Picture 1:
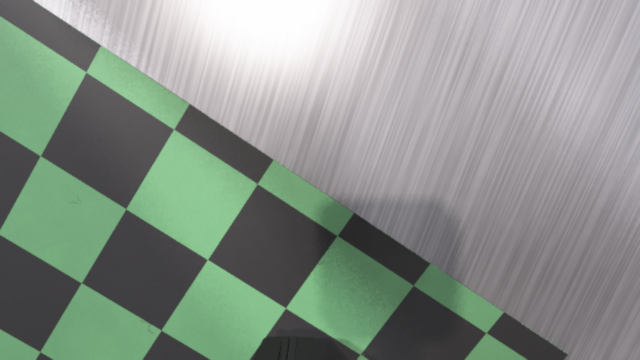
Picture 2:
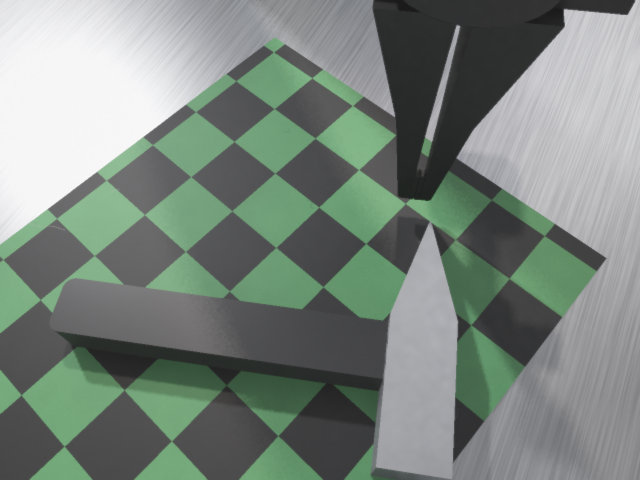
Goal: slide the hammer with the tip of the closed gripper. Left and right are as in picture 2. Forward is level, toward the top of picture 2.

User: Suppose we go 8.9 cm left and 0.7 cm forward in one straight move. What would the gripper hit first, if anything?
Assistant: Nothing
